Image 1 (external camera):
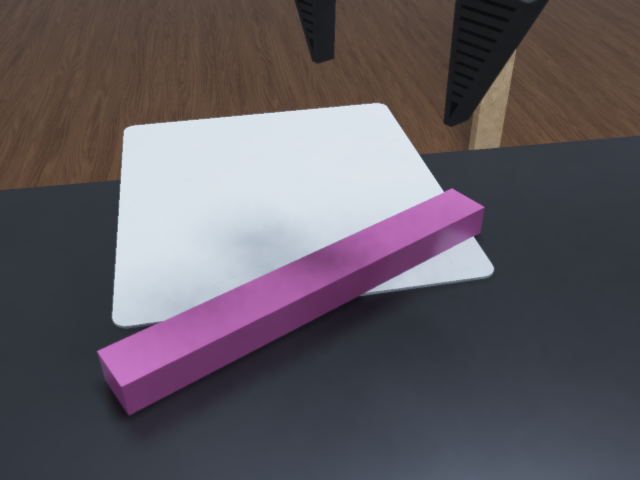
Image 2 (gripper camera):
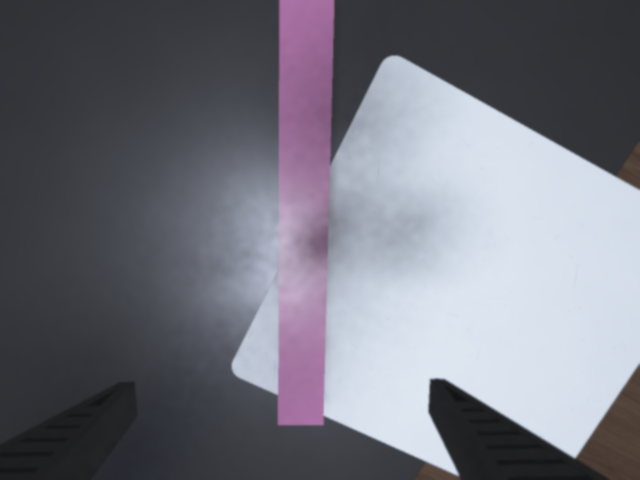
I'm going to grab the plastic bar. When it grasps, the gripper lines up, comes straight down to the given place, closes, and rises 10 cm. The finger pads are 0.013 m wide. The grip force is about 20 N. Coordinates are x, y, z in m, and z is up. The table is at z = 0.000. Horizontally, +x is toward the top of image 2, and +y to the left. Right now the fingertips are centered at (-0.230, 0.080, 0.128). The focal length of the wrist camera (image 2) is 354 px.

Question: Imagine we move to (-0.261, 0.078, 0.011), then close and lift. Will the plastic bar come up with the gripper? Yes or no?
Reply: Yes

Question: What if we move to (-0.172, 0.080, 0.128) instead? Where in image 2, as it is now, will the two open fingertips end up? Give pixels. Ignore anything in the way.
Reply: (121, 230) and (437, 229)

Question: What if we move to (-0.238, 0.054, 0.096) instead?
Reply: (235, 372) and (463, 369)
